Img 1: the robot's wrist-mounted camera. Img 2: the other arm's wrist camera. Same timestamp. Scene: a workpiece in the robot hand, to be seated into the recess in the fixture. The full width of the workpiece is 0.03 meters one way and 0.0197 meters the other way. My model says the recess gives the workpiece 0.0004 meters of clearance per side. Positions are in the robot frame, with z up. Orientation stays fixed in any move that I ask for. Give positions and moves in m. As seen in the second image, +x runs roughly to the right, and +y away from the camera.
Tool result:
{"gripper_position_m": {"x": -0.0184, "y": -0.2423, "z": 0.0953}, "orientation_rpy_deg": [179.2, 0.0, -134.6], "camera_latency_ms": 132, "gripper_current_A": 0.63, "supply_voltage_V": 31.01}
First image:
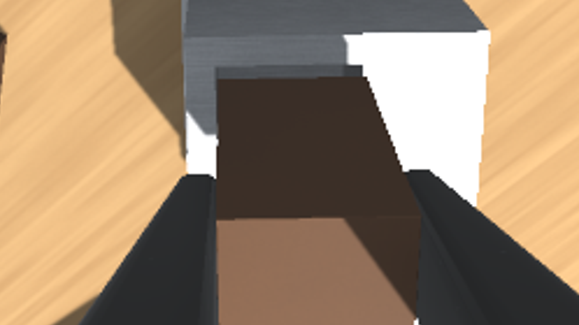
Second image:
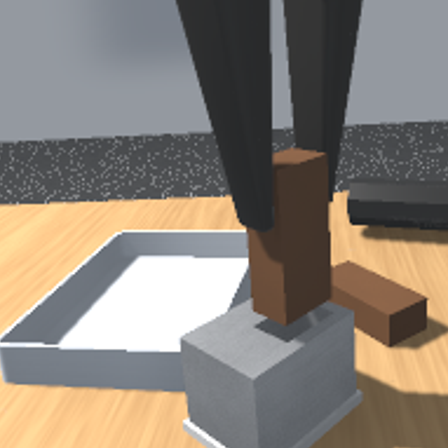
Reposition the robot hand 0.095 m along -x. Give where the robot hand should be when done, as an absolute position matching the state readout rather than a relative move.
{"x": -0.1134, "y": -0.2423, "z": 0.0953}
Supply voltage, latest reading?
31.01 V
